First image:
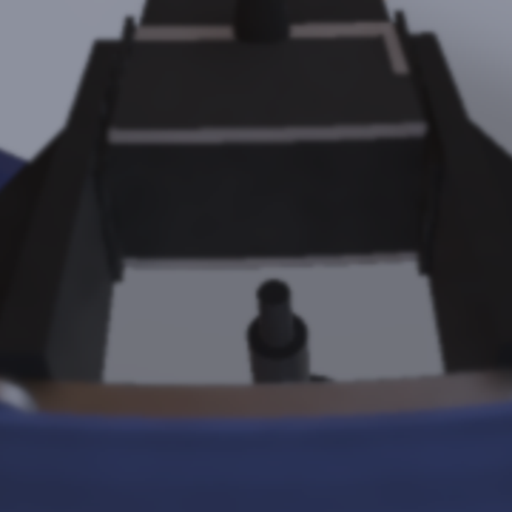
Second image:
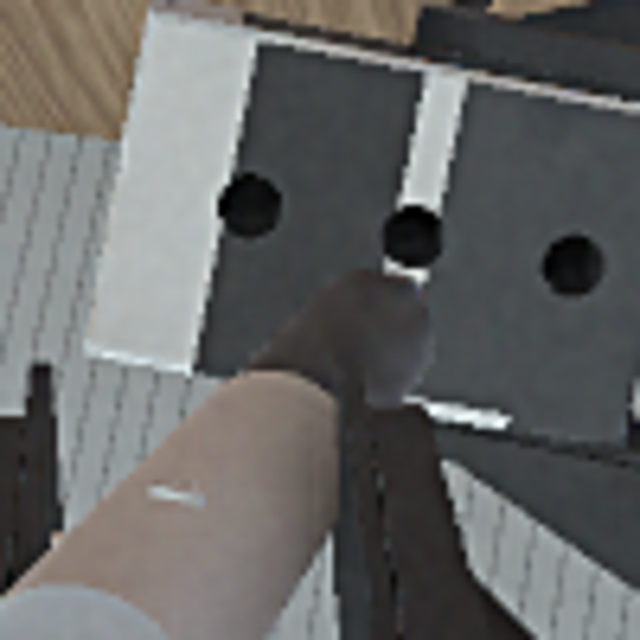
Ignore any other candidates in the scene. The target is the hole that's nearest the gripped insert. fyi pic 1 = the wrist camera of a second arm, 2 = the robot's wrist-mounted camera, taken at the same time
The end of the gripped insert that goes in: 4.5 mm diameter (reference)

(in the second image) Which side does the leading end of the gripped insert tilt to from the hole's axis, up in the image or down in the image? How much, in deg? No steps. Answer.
Down, 1°

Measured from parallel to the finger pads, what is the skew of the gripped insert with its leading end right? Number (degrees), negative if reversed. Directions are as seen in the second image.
15

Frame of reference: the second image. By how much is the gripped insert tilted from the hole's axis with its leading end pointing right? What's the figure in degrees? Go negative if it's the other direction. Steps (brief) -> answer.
Leading end at (393, 302)
50 mm back along its center line: (214, 529)
If it were straight, that would be at (502, 551)
The difference has a component of 285.6 px left
At about 22.47 px/mm, that's 285.6 / 22.47 = 12.7 mm
Its back end leans asin(12.7 / 50) = 15° that way, so its leading end points right
=> 15

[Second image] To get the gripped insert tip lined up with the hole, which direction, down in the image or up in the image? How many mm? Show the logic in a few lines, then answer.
Leading end at (393, 302), hole at (413, 237)
Gap along the axis ≈ 23.0 mm
Pushed straight in, it lands at (364, 236)
Its miss has a component of 1.3 px up in the image
Scale that way ≈ 12.65 px/mm
Offset = 1.3 / 12.65 = 0.1 mm
=> Down, 0.1 mm
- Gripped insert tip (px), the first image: (273, 291)
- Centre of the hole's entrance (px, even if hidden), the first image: (264, 159)
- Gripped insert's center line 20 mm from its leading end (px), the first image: (280, 368)
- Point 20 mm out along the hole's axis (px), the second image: (444, 293)
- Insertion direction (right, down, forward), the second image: [-0.03, -0.08, 1.00]
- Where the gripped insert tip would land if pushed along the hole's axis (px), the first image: (270, 142)

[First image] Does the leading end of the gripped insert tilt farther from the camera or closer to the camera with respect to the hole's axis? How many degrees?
Closer, 15°

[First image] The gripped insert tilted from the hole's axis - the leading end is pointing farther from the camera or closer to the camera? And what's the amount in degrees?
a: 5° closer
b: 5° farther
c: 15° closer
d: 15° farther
c
